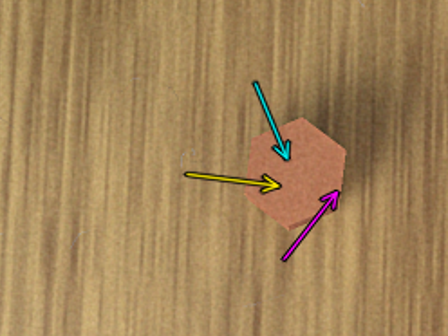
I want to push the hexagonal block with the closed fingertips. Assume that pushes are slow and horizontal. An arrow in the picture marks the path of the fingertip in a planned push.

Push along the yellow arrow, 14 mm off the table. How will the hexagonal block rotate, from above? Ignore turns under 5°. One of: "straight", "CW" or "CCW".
CCW
